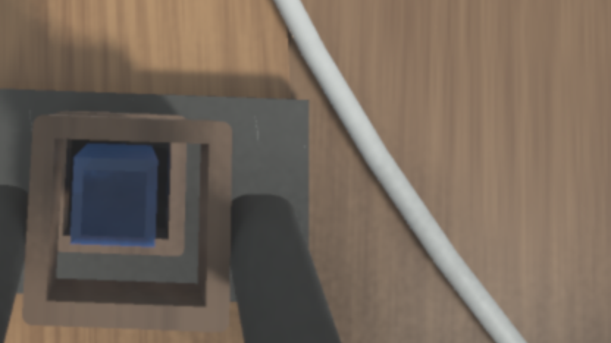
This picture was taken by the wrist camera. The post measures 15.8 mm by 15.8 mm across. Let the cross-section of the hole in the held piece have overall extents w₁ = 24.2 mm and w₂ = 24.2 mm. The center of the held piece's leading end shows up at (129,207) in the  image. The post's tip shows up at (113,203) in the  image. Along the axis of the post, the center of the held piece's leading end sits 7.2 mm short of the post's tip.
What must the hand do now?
It's lined up and straight, so slide it straight on.
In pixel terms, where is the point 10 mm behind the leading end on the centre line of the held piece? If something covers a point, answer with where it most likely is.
(129,216)
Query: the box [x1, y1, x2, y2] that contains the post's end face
[80, 169, 146, 237]
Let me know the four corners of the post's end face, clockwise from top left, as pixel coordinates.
(83,169), (146,171), (144,237), (80,235)
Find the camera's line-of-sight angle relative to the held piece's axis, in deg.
8°
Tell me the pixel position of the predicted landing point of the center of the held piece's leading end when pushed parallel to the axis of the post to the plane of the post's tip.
(129,201)
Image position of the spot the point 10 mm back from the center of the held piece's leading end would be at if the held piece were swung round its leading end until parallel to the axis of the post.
(129,217)
